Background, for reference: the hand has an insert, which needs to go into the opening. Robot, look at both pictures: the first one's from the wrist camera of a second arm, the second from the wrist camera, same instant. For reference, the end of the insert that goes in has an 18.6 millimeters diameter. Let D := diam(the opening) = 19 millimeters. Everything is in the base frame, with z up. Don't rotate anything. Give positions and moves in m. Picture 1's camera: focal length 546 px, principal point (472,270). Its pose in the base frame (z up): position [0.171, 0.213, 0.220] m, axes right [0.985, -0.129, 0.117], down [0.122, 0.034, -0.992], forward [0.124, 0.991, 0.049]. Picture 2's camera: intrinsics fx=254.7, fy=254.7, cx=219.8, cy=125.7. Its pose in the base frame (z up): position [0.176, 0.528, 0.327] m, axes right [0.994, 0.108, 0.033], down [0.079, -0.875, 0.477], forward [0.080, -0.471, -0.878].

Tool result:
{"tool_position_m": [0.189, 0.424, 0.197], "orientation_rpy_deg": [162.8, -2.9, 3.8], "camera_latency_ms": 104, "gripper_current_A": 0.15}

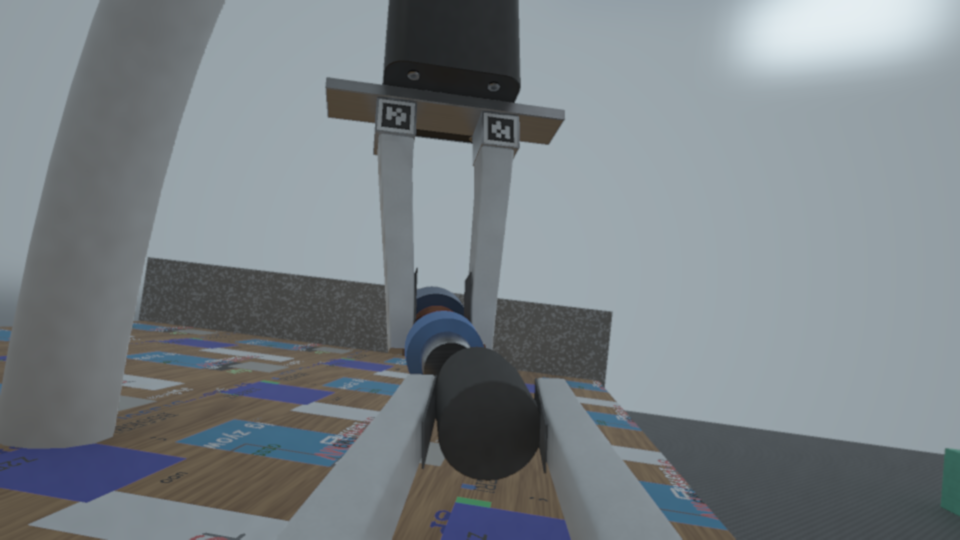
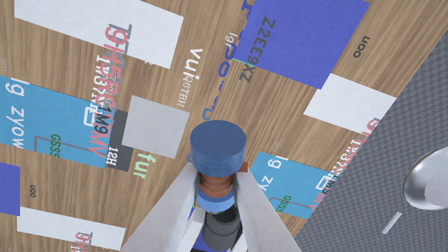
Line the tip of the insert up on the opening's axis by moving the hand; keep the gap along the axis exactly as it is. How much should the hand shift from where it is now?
[0.008, 0.000, -0.001]
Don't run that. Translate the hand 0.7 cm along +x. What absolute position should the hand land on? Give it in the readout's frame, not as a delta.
[0.196, 0.424, 0.197]
